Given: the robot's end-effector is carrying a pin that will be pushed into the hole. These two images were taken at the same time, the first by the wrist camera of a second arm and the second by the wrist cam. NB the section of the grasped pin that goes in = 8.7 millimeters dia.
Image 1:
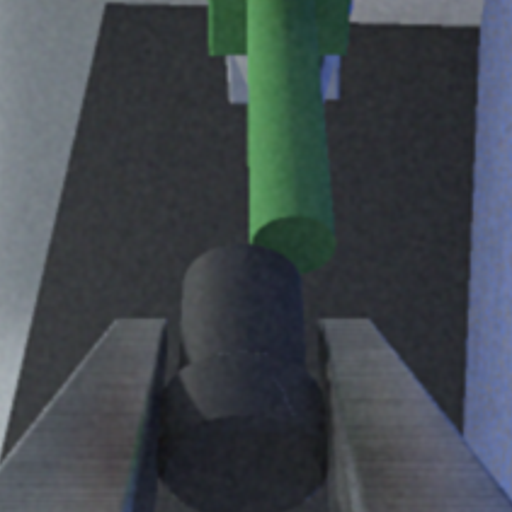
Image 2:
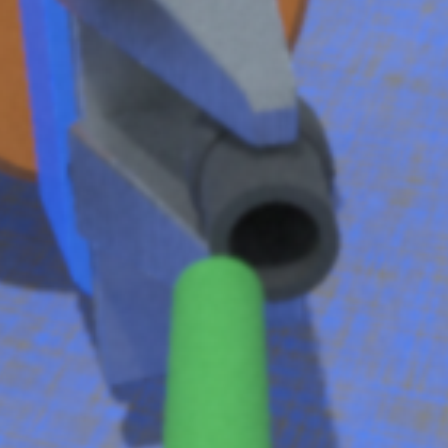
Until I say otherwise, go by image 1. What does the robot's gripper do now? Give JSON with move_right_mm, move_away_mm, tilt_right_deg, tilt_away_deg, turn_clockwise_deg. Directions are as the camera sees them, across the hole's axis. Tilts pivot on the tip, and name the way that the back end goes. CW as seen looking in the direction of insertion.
{"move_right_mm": -5.3, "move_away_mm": 5.4, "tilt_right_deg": 0, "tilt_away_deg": 3, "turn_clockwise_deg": 0}
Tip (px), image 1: (293, 246)
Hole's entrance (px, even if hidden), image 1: (242, 287)
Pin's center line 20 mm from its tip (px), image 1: (286, 121)
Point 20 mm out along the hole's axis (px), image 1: (242, 168)
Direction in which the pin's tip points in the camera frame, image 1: [0.01, 0.73, -0.69]
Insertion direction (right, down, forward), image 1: [0.00, 0.69, -0.72]
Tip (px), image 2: (218, 298)
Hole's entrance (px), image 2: (274, 244)
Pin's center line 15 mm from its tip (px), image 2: (217, 378)
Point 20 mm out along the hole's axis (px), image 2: (295, 350)
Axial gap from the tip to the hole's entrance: 0 mm
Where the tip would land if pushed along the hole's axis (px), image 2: (217, 296)
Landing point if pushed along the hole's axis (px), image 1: (293, 248)
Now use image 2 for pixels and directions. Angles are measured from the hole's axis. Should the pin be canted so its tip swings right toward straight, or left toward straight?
Left
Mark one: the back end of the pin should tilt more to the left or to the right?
right
